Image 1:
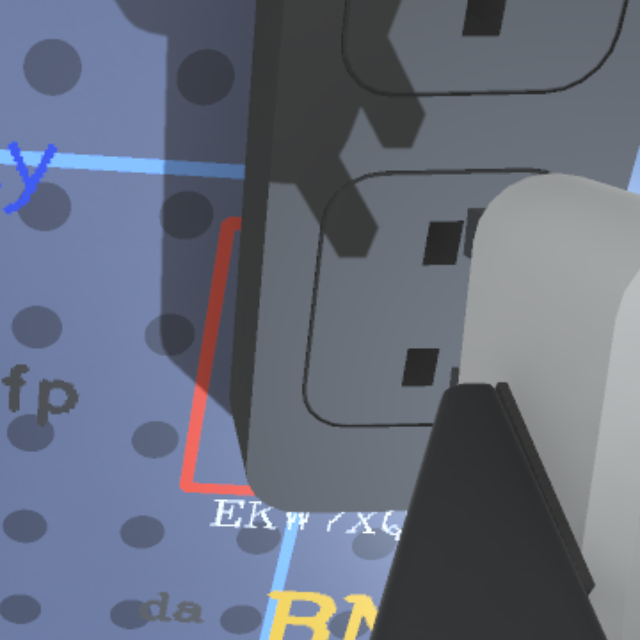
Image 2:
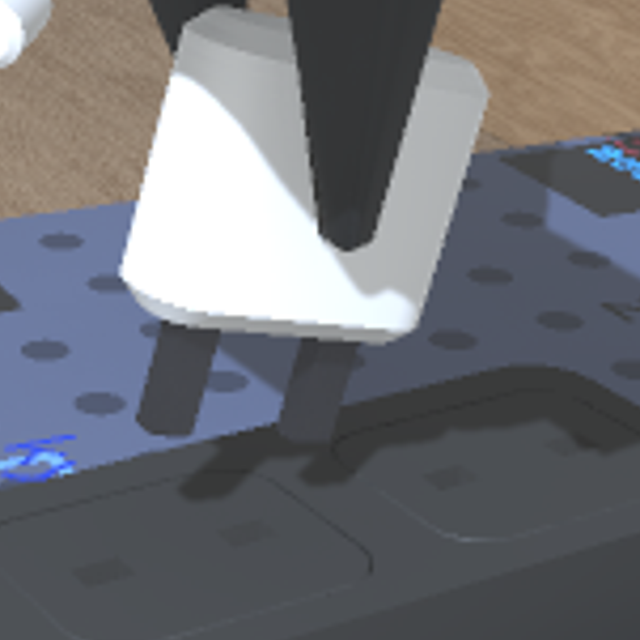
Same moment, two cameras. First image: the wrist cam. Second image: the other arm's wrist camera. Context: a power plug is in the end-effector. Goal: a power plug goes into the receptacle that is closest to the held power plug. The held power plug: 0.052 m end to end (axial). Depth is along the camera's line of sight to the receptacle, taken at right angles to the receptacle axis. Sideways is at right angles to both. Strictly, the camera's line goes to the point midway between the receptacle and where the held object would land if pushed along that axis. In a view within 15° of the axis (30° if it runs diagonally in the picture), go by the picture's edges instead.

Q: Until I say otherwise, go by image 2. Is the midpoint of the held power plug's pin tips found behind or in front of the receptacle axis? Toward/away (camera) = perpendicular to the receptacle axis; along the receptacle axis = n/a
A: Behind
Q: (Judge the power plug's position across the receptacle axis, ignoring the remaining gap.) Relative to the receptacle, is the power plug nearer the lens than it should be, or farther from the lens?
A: Farther
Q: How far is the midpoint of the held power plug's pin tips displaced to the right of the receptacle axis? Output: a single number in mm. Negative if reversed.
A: 6.8
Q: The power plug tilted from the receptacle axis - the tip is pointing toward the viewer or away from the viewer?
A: Toward
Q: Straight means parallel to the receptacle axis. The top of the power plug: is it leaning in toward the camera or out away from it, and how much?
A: Out away from the camera, 8.1 degrees
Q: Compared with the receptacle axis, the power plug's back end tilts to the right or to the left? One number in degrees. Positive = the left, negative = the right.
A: -12.7
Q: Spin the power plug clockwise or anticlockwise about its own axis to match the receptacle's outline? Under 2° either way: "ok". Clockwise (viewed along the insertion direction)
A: ok
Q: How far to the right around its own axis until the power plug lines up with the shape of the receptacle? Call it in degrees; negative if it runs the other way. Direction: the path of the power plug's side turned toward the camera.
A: 1.4
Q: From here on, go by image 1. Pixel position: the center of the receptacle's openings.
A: x=431, y=307
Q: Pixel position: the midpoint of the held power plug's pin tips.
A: x=470, y=310
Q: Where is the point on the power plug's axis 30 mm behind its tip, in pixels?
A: x=580, y=390
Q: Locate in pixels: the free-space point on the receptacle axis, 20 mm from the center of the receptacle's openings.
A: x=477, y=384
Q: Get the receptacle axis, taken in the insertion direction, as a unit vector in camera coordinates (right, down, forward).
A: [0.00, -0.50, 0.87]
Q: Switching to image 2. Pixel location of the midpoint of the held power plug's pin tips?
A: x=233, y=435
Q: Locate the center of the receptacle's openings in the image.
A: x=176, y=552
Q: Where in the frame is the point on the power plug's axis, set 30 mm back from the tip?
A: x=297, y=212
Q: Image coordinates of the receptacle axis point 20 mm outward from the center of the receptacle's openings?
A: x=181, y=413
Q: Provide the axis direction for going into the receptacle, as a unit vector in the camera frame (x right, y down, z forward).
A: [-0.03, 0.87, 0.49]
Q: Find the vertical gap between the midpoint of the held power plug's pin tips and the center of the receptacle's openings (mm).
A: 14.7 mm
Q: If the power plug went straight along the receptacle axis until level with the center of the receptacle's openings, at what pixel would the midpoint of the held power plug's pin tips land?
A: x=228, y=535
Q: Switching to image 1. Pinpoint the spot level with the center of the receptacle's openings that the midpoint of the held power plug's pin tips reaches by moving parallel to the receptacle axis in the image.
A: x=436, y=258
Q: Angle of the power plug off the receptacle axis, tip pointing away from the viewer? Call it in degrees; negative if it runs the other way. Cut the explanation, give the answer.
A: 12.2
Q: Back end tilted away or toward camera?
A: toward
